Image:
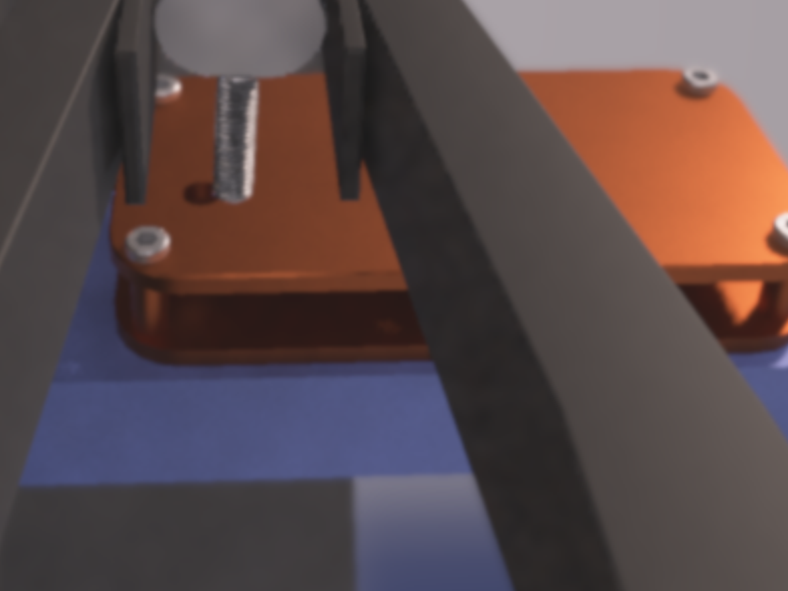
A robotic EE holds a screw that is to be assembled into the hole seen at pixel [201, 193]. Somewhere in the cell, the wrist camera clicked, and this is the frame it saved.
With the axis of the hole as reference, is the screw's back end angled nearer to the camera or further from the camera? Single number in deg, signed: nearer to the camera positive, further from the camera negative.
0

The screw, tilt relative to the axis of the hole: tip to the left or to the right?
left

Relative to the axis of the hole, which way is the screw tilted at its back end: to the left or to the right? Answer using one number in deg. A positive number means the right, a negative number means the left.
3

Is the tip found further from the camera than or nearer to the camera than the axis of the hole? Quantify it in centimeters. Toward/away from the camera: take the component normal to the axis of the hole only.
1.29 cm nearer
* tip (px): (232, 191)
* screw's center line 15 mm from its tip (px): (237, 90)
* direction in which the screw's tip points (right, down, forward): [-0.06, 0.88, 0.46]
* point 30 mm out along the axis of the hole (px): (195, 3)

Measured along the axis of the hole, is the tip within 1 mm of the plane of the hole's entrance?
no
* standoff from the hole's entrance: 0.99 cm
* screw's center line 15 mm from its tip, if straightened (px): (230, 90)
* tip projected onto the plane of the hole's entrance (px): (233, 252)
